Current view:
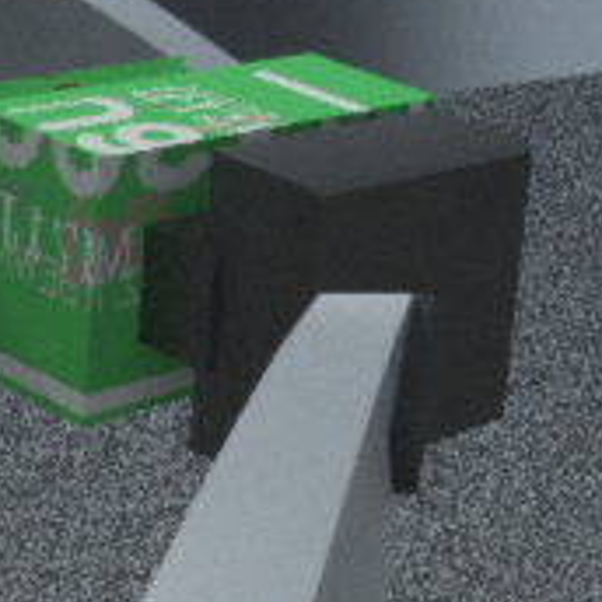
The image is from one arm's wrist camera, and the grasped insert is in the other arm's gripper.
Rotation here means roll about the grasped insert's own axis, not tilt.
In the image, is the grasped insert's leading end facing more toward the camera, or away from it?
toward
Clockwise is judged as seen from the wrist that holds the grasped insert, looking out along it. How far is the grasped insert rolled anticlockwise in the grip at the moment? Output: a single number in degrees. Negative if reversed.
0
